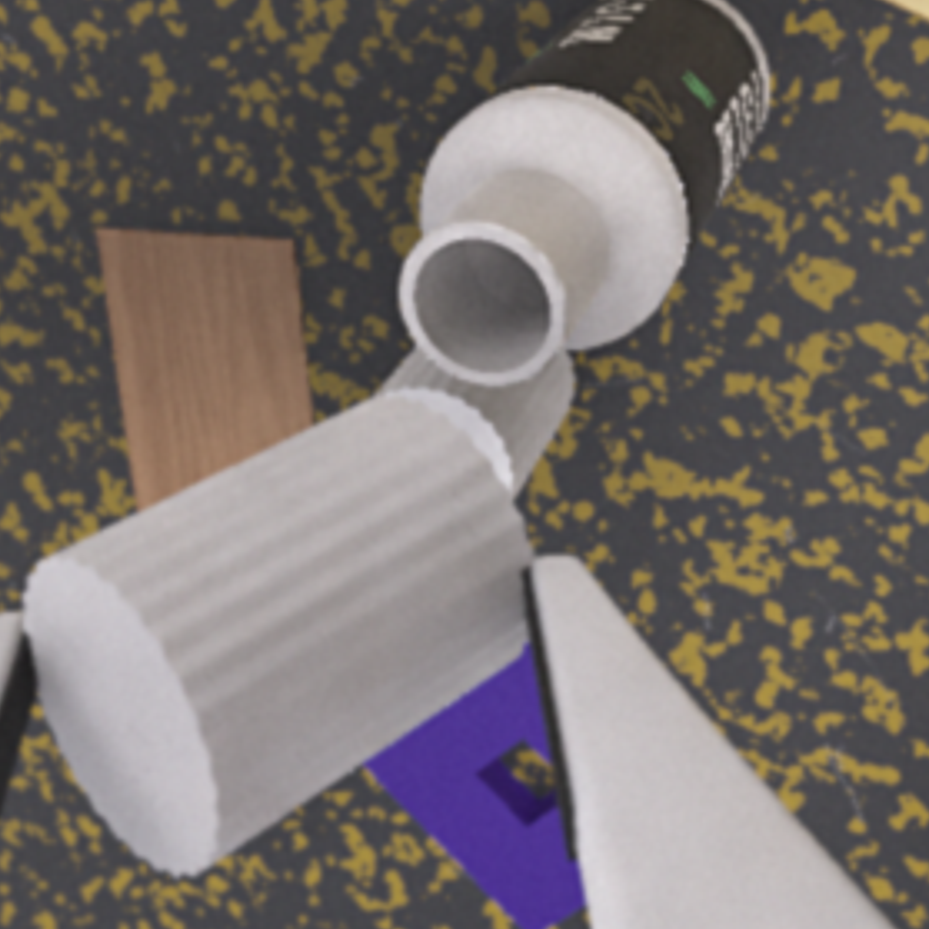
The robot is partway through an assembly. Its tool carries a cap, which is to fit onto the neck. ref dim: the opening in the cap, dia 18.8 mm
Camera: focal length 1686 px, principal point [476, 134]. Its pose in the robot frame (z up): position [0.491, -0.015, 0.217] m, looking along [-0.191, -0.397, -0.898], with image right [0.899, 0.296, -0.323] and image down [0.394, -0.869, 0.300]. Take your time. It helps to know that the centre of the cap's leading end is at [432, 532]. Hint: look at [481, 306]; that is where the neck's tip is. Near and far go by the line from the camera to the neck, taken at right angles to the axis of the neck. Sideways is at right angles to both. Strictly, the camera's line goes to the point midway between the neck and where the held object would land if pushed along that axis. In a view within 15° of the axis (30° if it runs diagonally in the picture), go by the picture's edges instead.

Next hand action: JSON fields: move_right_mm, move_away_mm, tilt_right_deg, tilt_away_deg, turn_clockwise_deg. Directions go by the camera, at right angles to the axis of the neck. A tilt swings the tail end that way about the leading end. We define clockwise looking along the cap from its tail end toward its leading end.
{"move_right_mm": -8.3, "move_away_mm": -2.7, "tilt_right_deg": 21, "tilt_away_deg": -17, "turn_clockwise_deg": 0}

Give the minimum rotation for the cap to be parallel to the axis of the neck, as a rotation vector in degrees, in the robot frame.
[-11, 24, 0]

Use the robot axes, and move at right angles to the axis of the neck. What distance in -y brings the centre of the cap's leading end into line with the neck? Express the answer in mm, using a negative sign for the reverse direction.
-4.6

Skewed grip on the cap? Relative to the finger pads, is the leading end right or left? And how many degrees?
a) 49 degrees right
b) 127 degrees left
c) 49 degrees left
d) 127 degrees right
a

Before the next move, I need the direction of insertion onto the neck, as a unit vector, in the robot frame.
[0.00, 0.00, -1.00]

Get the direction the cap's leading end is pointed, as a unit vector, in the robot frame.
[0.41, 0.18, -0.90]
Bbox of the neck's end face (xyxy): [398, 223, 566, 387]
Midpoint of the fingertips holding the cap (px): [284, 604]
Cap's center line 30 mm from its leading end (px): [115, 715]
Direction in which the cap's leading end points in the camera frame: [0.71, -0.27, 0.65]
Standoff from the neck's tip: 28.8 mm
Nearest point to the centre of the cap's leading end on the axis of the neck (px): [366, 447]
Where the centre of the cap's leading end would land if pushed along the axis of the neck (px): [536, 378]
